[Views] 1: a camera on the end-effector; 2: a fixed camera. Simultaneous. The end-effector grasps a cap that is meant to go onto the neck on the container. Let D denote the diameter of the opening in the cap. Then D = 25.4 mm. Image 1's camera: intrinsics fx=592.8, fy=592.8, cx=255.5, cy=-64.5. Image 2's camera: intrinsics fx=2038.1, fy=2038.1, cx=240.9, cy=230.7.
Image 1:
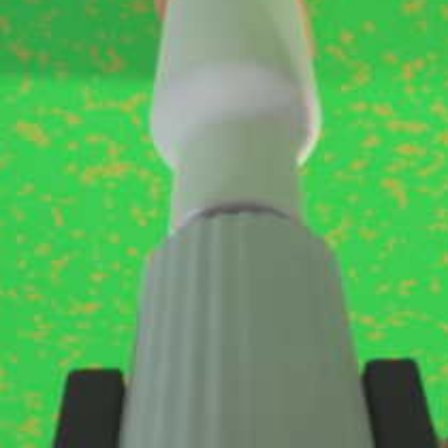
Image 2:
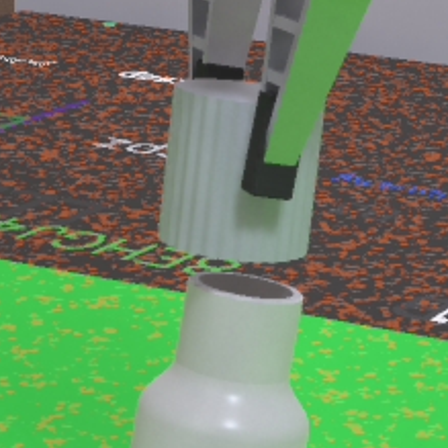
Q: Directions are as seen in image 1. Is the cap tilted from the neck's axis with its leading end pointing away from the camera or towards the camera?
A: away

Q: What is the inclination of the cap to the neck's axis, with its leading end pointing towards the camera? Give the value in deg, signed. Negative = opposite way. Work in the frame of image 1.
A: -3

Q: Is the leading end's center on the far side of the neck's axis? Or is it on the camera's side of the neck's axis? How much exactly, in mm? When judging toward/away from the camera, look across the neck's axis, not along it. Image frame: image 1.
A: camera's side, 4.3 mm

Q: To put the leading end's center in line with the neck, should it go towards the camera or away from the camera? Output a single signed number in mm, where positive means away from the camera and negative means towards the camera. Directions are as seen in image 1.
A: 4.3
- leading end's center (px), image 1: [241, 281]
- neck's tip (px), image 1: [238, 248]
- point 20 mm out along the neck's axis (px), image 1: [241, 385]
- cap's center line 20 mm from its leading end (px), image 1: [245, 440]
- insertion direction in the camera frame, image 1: [-0.04, -0.48, 0.88]
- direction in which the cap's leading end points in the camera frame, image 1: [-0.04, -0.43, 0.90]
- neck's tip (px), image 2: [246, 285]
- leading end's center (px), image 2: [232, 244]
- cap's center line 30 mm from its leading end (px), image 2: [249, 95]
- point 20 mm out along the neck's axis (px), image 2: [262, 189]
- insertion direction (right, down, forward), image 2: [-0.17, 0.97, 0.18]
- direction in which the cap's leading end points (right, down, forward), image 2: [-0.11, 0.97, 0.21]
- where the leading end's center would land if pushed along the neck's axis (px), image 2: [225, 283]
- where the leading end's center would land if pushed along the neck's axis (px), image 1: [240, 231]
